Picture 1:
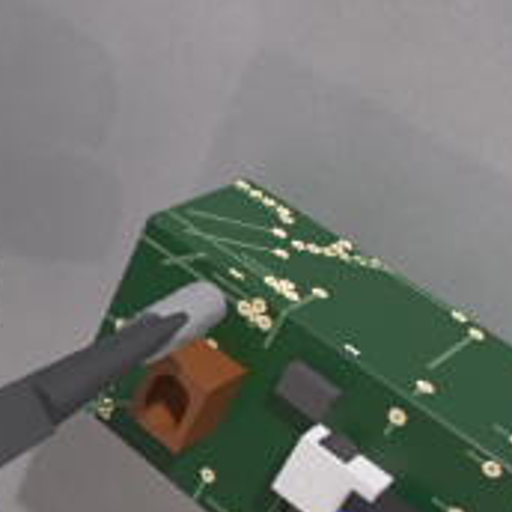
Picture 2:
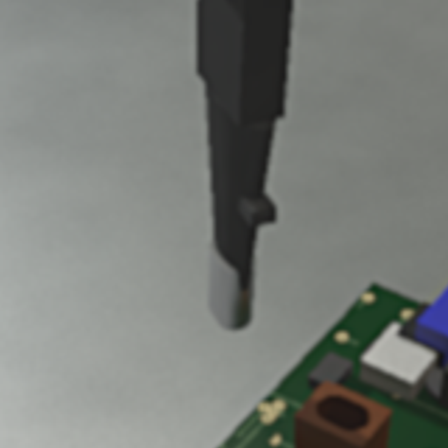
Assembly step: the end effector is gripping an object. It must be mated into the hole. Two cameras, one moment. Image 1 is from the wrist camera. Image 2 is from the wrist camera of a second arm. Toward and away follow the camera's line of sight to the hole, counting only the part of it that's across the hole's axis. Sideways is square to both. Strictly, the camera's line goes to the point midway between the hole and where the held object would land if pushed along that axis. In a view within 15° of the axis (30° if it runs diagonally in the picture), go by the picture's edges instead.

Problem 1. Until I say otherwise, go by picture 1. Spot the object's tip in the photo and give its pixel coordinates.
(200, 305)
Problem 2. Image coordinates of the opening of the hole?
(166, 402)
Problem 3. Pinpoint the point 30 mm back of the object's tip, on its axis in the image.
(14, 416)
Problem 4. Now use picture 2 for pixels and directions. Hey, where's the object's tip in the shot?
(230, 314)
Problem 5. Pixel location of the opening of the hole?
(343, 412)
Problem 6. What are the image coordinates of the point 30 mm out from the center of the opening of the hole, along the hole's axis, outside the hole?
(355, 220)
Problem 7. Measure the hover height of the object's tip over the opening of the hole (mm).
6.8 mm
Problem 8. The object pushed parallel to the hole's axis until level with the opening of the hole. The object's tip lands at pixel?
(231, 353)
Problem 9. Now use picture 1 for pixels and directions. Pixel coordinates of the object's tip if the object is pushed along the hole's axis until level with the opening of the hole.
(235, 288)
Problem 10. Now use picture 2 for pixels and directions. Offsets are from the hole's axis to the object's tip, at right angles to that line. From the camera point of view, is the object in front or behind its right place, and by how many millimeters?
Behind, 10.7 mm
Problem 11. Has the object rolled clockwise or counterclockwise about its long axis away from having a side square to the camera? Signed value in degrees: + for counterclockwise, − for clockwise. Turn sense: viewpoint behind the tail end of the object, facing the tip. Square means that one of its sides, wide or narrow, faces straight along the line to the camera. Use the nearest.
27
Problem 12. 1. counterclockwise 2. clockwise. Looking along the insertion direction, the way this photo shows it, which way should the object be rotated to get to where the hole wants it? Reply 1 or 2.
1
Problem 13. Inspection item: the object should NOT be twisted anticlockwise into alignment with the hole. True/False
False
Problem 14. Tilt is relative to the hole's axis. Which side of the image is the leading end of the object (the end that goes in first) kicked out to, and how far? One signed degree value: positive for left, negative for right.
4°
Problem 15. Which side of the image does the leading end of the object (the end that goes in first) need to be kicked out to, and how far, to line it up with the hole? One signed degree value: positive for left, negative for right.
-4°
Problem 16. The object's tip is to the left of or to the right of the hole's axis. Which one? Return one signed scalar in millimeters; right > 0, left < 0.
-14.7
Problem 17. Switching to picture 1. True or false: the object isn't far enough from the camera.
True
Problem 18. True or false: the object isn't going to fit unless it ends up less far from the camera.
False
